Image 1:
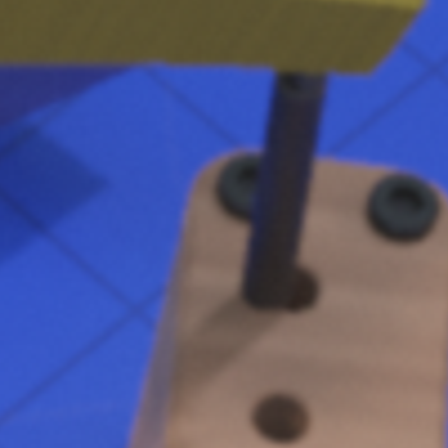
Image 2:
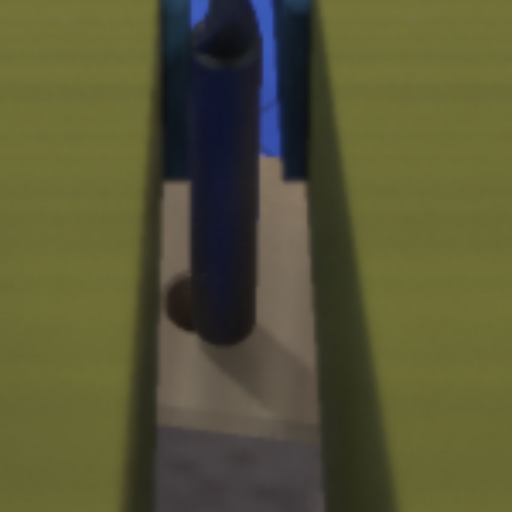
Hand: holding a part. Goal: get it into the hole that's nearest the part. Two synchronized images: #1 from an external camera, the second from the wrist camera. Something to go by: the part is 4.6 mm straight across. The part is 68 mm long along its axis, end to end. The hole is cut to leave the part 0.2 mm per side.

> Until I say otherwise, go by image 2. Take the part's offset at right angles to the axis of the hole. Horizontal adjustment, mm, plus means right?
-1.7 mm
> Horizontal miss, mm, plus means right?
1.7 mm
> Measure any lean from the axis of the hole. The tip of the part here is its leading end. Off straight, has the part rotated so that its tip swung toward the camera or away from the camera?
Away from the camera
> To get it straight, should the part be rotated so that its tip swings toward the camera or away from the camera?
Toward the camera
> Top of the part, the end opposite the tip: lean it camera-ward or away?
Away
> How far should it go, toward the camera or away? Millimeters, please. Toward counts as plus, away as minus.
-2.5 mm
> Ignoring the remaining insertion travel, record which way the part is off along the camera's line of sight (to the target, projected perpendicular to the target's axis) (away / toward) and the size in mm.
Toward, 2.5 mm
